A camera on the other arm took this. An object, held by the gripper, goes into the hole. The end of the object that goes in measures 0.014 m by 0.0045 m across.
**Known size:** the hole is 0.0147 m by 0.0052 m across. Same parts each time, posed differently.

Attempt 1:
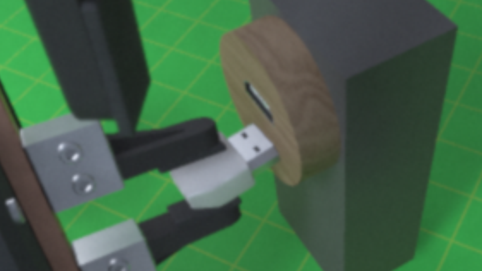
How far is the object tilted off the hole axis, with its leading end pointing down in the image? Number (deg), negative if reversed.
-6
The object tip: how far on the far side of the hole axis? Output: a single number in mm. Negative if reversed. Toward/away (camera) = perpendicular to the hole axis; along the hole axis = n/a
7
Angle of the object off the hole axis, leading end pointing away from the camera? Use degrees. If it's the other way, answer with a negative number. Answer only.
-1
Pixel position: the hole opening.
(258, 100)

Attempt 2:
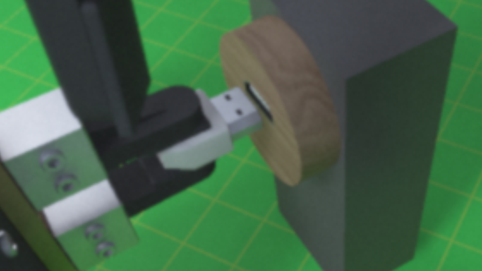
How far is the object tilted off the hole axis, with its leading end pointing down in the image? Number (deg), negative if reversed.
0
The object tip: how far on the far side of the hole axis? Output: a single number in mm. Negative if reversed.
0
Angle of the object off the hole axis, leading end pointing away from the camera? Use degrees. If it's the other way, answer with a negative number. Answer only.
0
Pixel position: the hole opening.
(258, 100)

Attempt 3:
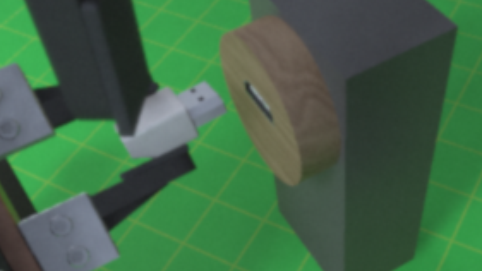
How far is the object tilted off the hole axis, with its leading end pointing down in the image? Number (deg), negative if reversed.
-3
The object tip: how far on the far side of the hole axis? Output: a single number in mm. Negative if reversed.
5
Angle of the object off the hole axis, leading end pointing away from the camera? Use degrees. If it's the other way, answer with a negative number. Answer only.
-4
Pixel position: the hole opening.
(258, 100)

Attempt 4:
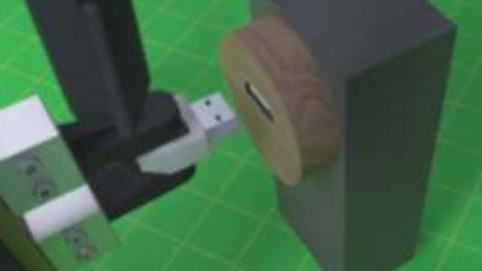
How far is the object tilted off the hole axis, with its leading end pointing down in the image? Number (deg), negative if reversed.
1
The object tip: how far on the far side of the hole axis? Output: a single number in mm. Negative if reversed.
3
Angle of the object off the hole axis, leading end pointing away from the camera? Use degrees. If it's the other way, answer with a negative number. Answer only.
-1
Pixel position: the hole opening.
(258, 100)

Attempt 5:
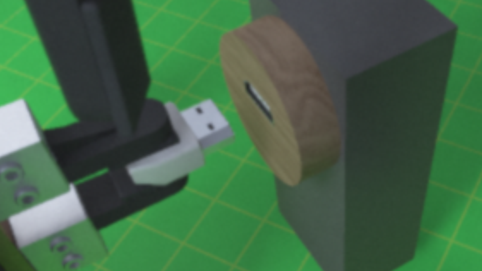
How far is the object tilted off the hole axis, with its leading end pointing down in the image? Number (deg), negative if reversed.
0
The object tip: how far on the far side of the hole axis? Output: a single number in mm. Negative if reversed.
0
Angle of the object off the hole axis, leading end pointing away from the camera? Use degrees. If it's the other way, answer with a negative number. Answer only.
0
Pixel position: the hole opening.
(258, 100)
